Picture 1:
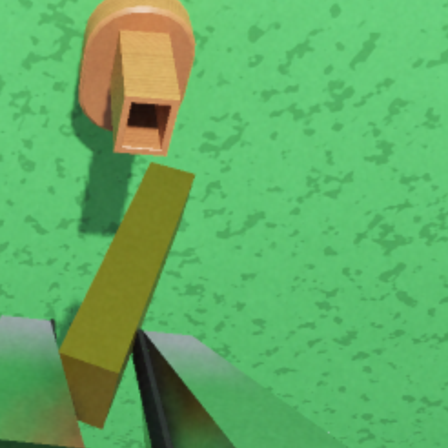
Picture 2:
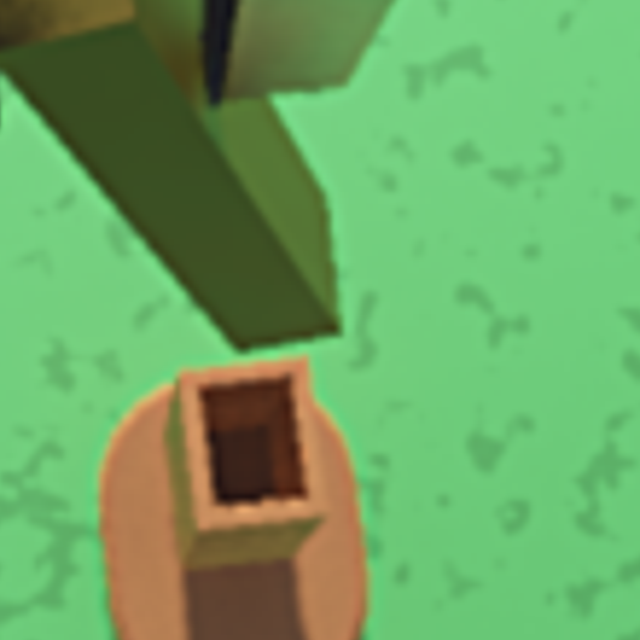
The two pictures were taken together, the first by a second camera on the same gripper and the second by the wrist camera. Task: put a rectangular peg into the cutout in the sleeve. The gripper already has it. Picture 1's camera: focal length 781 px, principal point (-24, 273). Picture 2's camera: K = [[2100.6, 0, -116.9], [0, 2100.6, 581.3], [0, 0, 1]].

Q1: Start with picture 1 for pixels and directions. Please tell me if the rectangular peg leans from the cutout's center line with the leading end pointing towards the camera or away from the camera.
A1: away
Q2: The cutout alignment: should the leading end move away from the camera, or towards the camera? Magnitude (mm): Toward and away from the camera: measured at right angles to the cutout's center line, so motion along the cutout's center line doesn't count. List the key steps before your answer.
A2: Leading end at (165, 193), cutout at (146, 126)
Gap along the axis ≈ 29.3 mm
Pushed straight in, it lands at (153, 100)
Its miss has a component of 25.1 px towards the camera
Scale that way ≈ 4.18 px/mm
Offset = 25.1 / 4.18 = 6.0 mm
Answer: 6.0 mm away
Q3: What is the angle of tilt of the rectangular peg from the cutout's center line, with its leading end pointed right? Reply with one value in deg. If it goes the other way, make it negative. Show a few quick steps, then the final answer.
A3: Leading end at (165, 193)
50 mm back along its center line: (83, 386)
If it were straight, that would be at (197, 442)
The difference has a component of 105.2 px left
At about 8.06 px/mm, that's 105.2 / 8.06 = 13.1 mm
Its tail end leans asin(13.1 / 50) = 15° that way, so its leading end points right
Answer: +15
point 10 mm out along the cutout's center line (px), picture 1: (149, 156)
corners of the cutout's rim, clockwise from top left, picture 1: (131, 102), (171, 106), (160, 150), (122, 146)
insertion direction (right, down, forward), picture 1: [0.09, -0.70, 0.70]
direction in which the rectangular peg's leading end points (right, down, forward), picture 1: [0.39, -0.56, 0.74]
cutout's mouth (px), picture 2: (253, 442)
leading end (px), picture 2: (282, 277)
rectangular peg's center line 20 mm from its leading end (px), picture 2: (210, 173)
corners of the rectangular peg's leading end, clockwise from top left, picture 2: (223, 220), (328, 198), (344, 336), (236, 355)
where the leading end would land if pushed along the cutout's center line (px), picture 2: (246, 369)
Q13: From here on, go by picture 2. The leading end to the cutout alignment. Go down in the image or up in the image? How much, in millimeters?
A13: 6.3 mm down
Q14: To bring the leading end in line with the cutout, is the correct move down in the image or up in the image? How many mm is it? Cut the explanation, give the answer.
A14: 6.3 mm down
